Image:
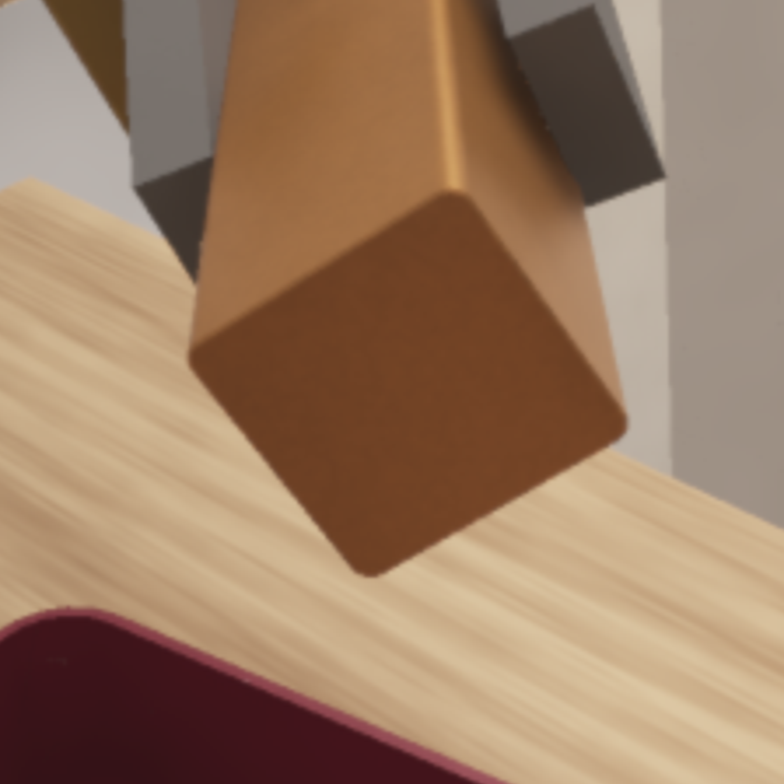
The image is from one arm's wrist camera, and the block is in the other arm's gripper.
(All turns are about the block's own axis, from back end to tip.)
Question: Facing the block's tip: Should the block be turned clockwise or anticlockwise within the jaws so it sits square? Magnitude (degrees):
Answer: 11.0° clockwise

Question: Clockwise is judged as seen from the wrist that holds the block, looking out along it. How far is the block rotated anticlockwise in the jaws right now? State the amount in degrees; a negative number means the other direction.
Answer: -11.0

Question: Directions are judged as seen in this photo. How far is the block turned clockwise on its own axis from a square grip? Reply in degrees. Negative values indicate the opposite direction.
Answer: -11.0
